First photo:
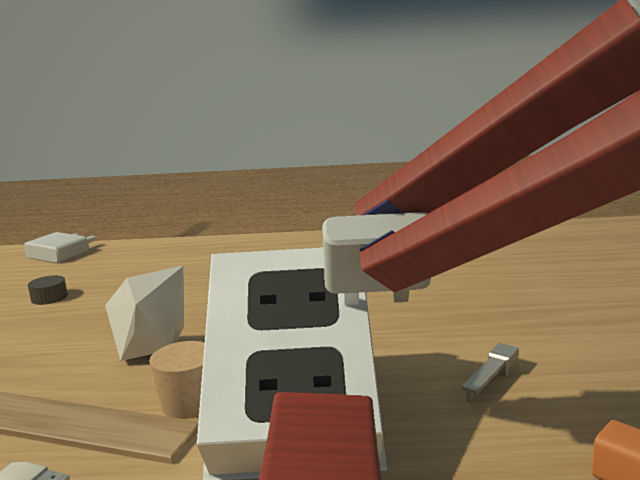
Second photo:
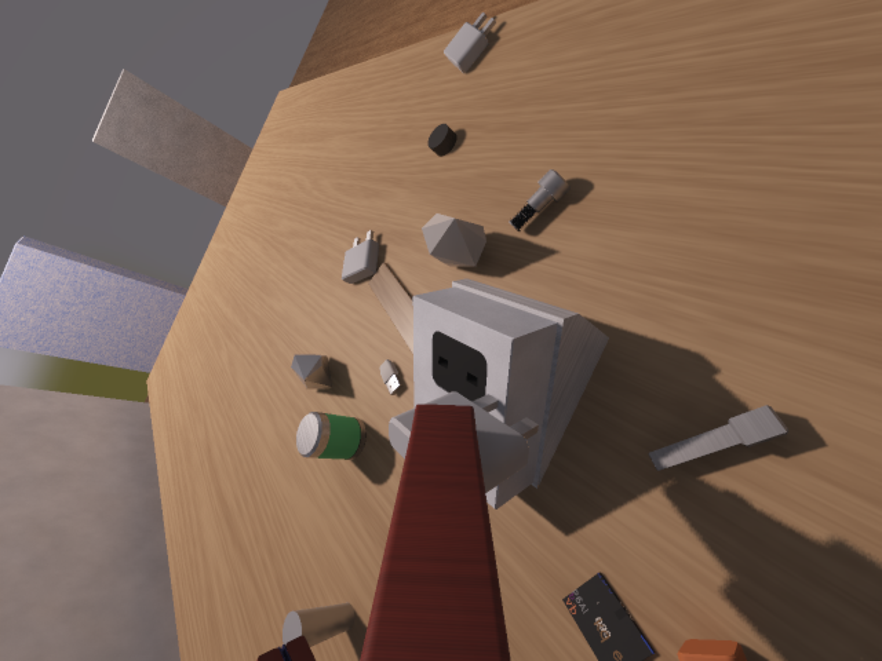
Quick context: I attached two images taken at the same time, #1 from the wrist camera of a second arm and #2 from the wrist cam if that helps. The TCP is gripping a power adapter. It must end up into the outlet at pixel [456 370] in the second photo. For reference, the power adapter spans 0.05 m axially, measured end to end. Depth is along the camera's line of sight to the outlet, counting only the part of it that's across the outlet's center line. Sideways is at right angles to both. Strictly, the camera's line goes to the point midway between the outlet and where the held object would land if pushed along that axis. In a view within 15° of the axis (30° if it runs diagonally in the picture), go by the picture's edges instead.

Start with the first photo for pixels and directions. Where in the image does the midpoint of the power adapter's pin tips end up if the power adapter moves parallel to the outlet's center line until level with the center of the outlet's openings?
(375, 300)

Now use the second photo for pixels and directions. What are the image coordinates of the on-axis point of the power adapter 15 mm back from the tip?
(488, 424)

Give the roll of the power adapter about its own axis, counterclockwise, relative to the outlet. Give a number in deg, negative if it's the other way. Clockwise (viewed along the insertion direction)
0

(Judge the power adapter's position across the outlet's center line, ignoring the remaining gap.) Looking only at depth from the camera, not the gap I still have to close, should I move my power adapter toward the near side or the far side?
Toward the far side.

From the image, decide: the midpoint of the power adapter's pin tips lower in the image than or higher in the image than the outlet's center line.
Lower

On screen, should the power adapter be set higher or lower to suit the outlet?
higher

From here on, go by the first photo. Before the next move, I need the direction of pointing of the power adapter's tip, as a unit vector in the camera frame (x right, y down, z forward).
[0.03, 0.65, 0.76]

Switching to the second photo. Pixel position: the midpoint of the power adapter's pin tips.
(512, 411)

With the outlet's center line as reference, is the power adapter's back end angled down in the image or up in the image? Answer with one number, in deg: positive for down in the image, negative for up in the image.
0

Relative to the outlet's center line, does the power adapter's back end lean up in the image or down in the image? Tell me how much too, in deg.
0°

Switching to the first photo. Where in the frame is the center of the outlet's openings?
(292, 298)

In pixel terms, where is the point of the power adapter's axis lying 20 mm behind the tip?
(377, 273)

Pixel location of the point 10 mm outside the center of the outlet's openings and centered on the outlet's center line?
(291, 284)

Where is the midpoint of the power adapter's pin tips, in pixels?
(375, 300)

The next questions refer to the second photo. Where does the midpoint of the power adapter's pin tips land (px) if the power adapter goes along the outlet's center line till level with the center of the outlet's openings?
(512, 411)

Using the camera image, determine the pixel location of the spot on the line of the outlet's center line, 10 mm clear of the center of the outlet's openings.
(441, 376)
